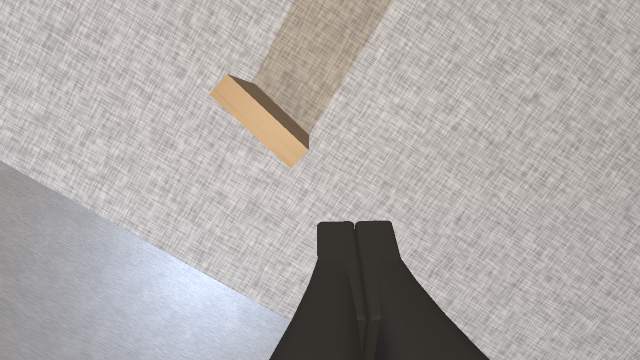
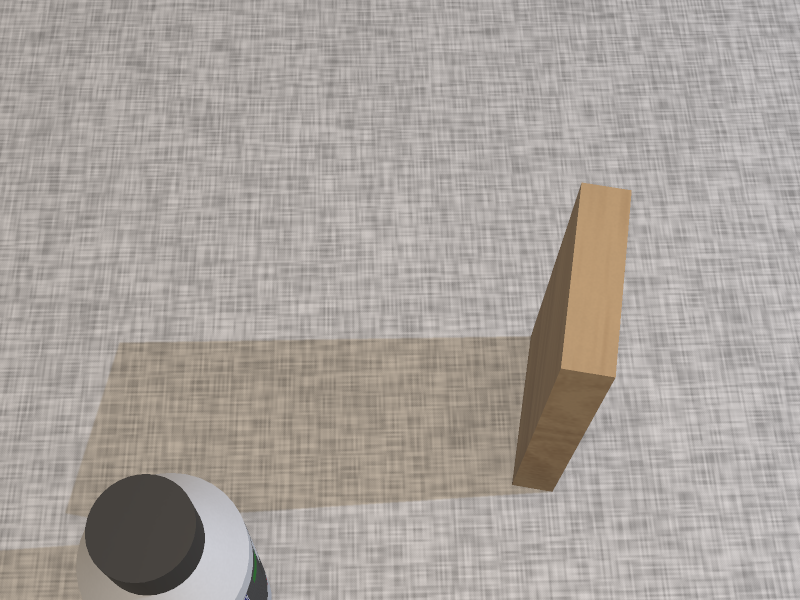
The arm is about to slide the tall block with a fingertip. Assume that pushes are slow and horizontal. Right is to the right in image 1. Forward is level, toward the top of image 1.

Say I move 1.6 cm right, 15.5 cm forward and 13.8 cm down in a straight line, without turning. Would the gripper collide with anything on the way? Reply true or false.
false
